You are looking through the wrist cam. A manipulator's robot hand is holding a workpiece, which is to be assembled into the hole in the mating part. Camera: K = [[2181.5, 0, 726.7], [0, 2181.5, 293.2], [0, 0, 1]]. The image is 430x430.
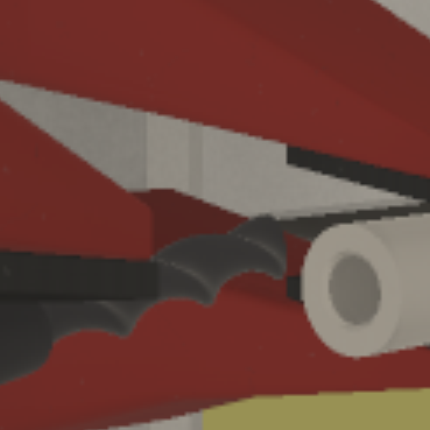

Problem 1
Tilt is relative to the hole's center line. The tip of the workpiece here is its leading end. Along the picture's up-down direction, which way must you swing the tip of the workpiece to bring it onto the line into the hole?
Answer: Downward

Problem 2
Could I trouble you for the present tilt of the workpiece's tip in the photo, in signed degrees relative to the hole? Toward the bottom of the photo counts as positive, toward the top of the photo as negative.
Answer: -5°

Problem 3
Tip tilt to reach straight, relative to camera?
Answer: 22° toward the camera.

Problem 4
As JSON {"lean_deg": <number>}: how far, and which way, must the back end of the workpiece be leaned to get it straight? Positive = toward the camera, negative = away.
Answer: {"lean_deg": -22}

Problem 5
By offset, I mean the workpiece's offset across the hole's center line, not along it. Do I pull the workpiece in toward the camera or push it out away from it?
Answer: Push it out away from the camera, 1 mm.
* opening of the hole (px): (350, 290)
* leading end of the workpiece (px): (272, 246)
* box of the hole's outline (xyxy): [325, 256, 376, 325]
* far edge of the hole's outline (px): (325, 294)
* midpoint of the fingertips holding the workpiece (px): (49, 374)
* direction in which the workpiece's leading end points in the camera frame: [0.19, -0.15, 0.97]
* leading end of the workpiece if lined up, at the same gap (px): (274, 303)
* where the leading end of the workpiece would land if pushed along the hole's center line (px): (349, 236)
